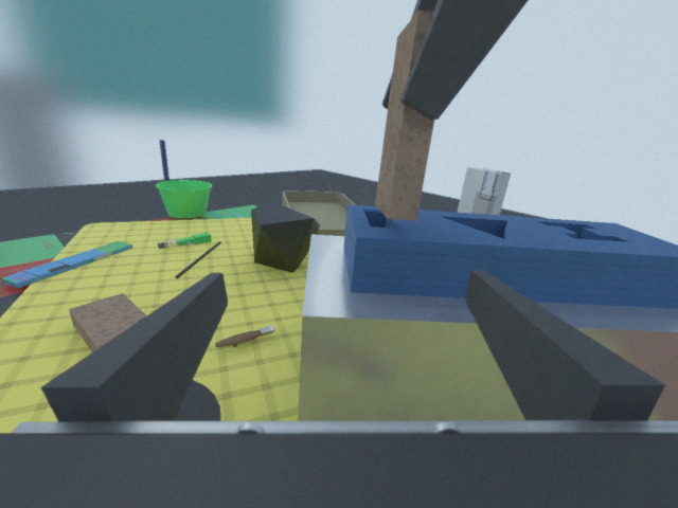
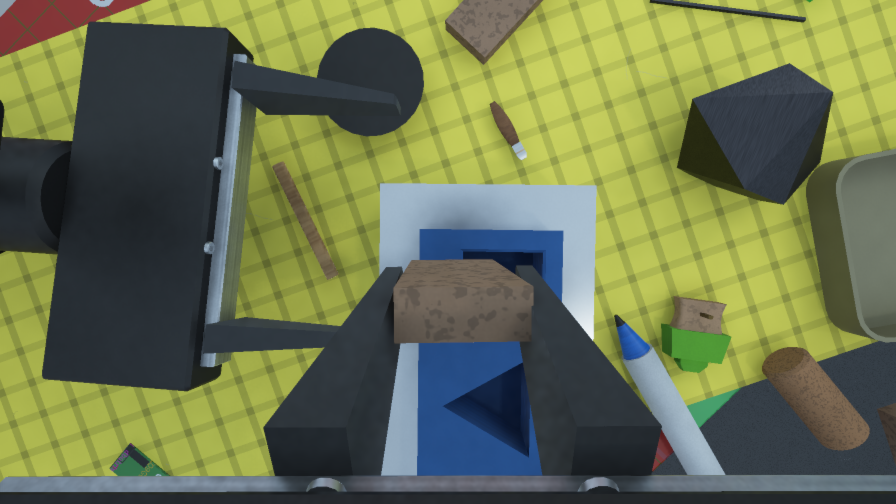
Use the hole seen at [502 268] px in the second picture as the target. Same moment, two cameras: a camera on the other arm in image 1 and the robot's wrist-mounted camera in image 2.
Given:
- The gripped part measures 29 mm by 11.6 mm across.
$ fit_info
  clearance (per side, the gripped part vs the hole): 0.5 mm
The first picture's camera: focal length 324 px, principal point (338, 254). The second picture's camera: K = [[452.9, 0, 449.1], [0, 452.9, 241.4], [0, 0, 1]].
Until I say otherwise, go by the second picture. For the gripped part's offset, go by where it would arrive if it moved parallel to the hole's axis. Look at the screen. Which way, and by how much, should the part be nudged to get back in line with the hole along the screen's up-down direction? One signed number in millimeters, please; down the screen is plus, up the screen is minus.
-1.8 mm
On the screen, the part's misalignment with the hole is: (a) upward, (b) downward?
(b) downward
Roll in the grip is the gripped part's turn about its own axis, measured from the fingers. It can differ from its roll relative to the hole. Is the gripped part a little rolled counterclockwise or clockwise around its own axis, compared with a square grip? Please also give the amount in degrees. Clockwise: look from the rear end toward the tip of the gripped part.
0 degrees
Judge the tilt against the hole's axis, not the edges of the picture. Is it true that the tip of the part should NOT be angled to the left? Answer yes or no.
yes
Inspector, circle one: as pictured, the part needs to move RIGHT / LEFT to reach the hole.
Right
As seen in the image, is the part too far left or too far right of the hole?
Too far left
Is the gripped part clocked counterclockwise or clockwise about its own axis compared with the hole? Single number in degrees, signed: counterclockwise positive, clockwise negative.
+1
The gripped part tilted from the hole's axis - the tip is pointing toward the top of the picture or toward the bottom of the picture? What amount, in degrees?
1 degree up
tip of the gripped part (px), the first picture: (394, 211)
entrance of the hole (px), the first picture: (379, 217)
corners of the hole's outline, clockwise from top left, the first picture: (363, 209), (387, 210), (399, 227), (371, 226)
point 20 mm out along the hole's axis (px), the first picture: (385, 176)
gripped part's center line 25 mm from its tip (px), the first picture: (403, 151)
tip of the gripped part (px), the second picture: (452, 275)
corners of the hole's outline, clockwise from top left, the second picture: (462, 251), (543, 252), (542, 286), (462, 285)
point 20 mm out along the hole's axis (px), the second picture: (508, 274)
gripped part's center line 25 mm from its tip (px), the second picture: (455, 285)
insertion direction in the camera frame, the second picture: [0.02, -0.03, 1.00]
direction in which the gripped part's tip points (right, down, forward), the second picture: [-0.03, -0.04, 1.00]
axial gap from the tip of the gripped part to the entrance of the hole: 8.2 mm
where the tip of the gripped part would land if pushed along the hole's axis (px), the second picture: (452, 273)
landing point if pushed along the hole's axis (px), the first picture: (391, 229)
